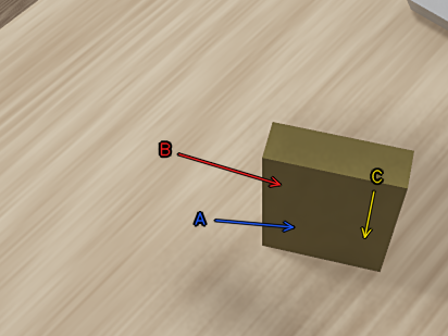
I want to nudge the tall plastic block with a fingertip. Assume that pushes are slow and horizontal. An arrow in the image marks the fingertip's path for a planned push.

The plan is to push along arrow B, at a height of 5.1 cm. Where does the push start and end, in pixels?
From (178, 154) to (279, 184)

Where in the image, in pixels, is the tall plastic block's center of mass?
(330, 202)

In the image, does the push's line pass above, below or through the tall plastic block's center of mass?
Through it

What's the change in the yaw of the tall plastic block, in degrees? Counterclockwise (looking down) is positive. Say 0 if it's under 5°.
0
